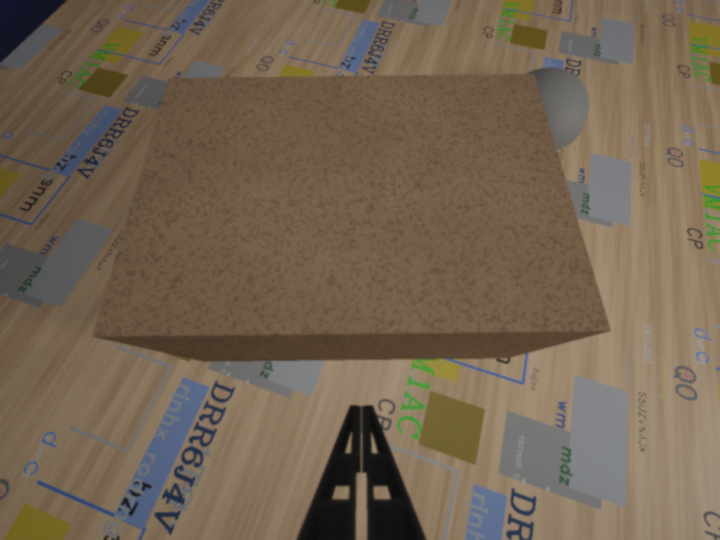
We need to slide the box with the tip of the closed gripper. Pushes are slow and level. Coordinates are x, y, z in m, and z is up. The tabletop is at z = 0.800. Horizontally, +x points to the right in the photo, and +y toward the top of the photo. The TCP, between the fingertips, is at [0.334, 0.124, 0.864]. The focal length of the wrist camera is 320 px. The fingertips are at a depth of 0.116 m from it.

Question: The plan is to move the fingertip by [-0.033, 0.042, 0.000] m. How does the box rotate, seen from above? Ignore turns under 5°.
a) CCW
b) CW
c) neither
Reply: b
